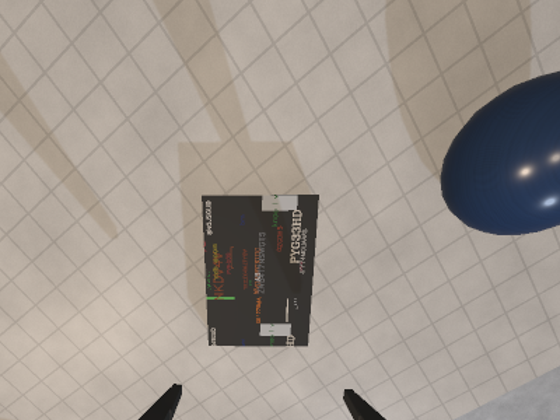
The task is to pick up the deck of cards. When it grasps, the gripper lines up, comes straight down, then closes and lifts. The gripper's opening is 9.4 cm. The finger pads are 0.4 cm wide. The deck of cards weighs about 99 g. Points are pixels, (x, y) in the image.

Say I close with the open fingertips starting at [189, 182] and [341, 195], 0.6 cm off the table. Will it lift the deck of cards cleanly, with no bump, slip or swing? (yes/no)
no
